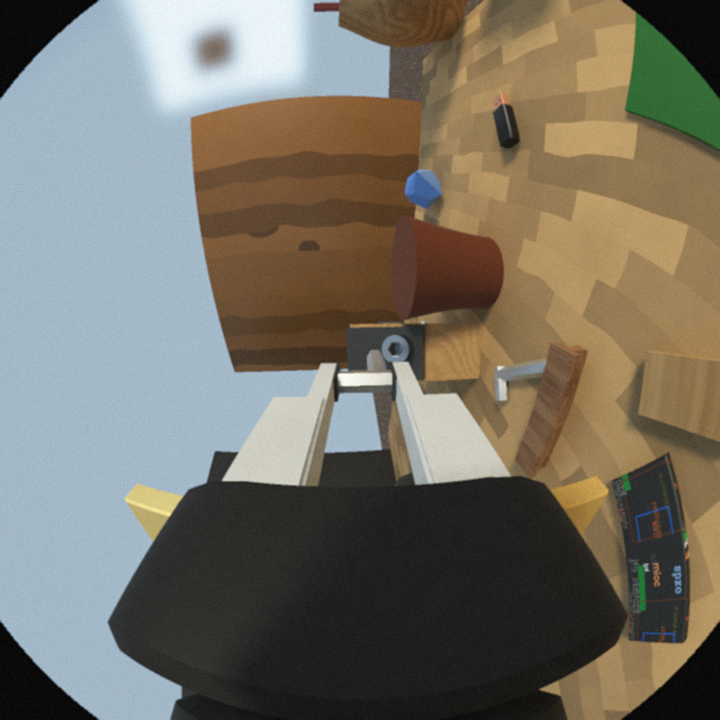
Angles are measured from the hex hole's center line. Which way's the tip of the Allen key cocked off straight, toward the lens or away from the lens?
Away
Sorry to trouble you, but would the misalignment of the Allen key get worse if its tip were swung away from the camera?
Yes
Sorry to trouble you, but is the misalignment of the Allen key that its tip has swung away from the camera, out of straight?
Yes
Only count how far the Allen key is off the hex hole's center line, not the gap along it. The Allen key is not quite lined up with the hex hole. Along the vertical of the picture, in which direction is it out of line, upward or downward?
Downward
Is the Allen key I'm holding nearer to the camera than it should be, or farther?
It's farther than it should be.
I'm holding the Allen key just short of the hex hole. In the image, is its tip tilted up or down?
Up
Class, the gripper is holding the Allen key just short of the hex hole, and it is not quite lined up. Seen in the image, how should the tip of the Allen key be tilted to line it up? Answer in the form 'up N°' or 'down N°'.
down 12°
